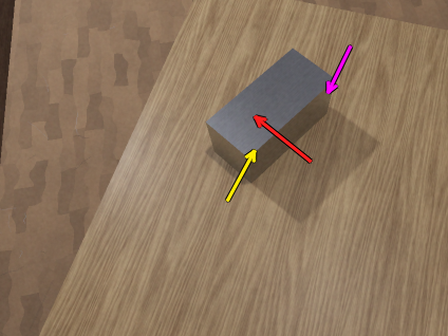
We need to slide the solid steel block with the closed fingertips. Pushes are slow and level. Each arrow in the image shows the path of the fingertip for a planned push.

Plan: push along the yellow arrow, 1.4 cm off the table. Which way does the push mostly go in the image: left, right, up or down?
up

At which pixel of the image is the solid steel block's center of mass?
(271, 117)

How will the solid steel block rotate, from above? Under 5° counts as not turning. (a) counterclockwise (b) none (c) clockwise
b
